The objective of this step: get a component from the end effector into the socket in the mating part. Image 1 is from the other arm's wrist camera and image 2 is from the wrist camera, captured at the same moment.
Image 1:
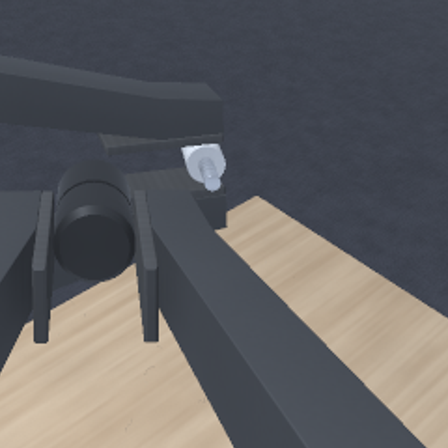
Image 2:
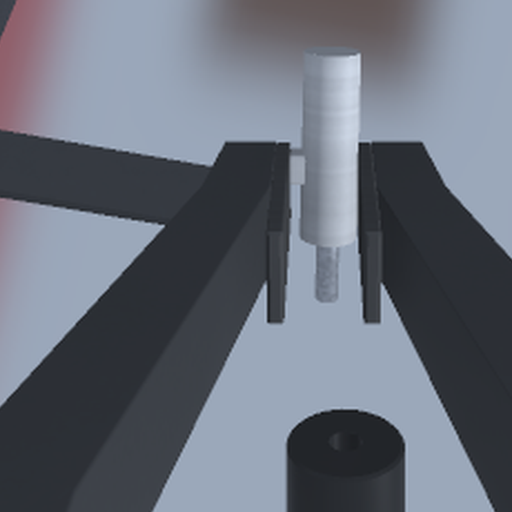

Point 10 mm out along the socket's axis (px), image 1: [93, 174]
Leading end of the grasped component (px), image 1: [212, 183]
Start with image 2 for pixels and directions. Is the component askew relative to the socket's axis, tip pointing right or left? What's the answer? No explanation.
Left
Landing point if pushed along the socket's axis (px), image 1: [217, 196]
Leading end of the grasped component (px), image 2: [326, 298]
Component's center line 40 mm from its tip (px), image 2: [332, 53]
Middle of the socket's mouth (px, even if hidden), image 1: [93, 193]
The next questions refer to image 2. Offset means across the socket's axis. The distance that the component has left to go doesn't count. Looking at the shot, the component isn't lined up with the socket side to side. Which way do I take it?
Right
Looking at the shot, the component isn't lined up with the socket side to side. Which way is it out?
Left
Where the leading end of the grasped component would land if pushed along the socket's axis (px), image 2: [326, 340]
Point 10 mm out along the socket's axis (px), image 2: [344, 366]
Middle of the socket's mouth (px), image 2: [345, 441]
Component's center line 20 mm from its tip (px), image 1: [200, 148]
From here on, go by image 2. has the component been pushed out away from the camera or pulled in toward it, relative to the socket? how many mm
pushed out away from the camera, 27.3 mm
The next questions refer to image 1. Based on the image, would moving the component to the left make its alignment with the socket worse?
No
